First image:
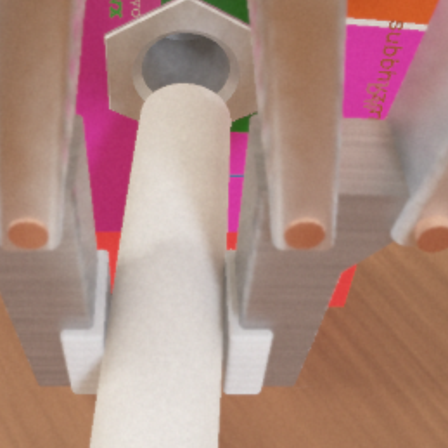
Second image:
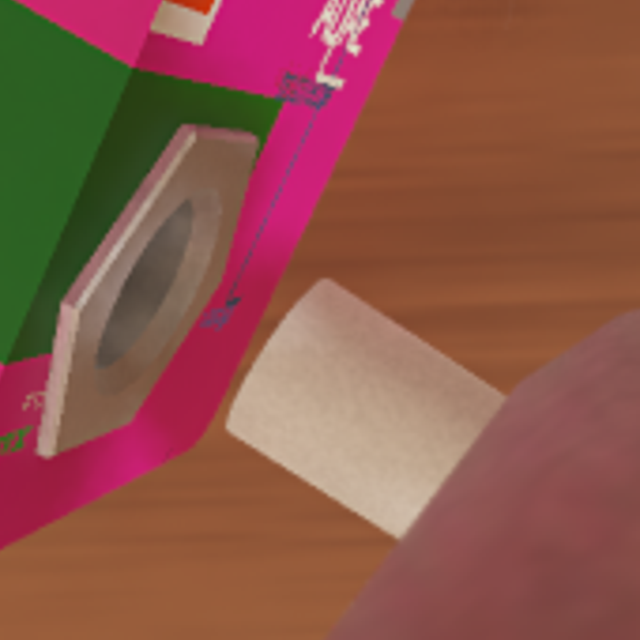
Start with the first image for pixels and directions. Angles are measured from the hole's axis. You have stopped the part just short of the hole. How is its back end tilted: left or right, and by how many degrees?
Left, 4°
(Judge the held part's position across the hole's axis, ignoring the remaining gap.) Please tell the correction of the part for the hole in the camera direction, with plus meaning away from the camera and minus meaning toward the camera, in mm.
-2.3 mm
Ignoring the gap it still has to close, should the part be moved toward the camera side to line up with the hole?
Yes
